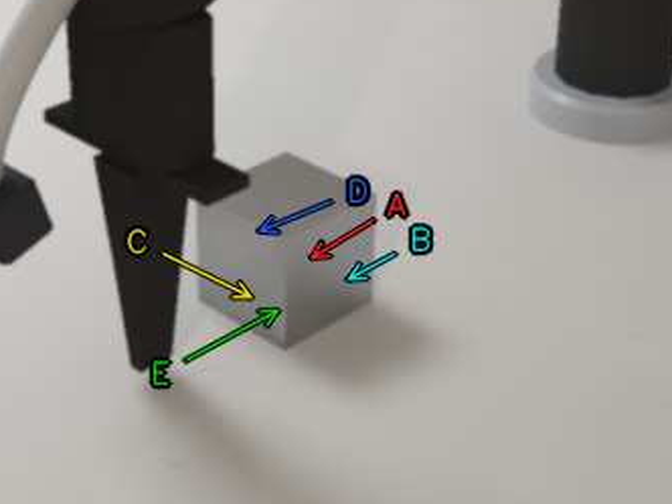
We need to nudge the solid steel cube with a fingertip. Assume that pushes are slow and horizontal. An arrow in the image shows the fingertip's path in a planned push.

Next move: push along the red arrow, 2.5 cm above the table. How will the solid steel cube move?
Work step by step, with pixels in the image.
The push goes from (373, 220) to (312, 257).
In the image, it goes mostly left.
The center of mass is at (285, 248).
The push's line passes below the center of mass.
Pushing left, below the center of mass, turns it clockwise.
Answer: It slides, and turns clockwise by about 15° (seen from above).
